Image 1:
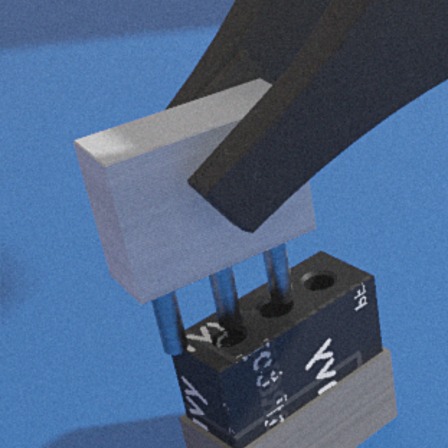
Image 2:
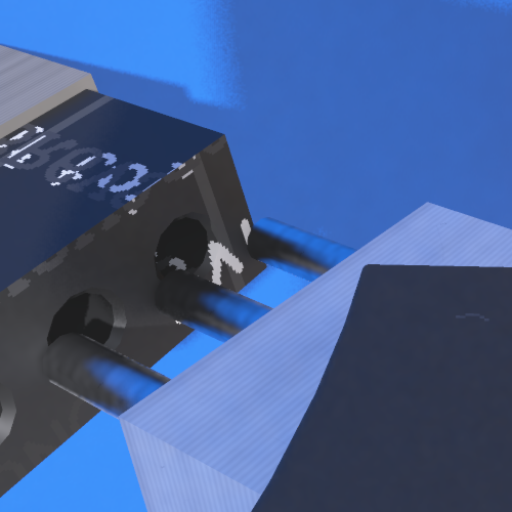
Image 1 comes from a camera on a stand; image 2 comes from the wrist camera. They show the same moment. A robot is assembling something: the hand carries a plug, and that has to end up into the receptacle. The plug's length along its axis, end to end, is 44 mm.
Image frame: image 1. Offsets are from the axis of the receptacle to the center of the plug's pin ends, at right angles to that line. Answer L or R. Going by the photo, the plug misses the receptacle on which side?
L
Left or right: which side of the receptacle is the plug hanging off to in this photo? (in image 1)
left
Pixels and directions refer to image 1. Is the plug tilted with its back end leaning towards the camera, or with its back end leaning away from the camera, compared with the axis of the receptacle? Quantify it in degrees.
0°
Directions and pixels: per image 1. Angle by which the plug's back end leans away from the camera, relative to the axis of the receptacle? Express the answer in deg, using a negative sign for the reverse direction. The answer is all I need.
0
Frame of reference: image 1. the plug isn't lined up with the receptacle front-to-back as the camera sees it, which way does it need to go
back, away from the camera
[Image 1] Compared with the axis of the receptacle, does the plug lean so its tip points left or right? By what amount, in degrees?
0°
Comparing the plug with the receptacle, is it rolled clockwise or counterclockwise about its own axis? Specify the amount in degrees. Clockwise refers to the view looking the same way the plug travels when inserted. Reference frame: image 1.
Clockwise, 9°
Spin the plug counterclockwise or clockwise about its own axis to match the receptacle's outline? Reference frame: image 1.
Counterclockwise
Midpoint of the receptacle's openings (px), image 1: [274, 306]
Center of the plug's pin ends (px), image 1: [230, 322]
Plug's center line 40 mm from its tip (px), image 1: [192, 140]
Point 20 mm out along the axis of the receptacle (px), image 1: [259, 221]
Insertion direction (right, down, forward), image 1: [0.05, 0.83, 0.55]
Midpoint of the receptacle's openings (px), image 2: [88, 330]
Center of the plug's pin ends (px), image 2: [175, 292]
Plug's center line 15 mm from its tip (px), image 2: [293, 345]
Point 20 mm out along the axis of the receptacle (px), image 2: [256, 414]
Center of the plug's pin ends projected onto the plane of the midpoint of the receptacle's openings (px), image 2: [173, 292]
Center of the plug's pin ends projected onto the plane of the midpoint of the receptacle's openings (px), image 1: [230, 322]
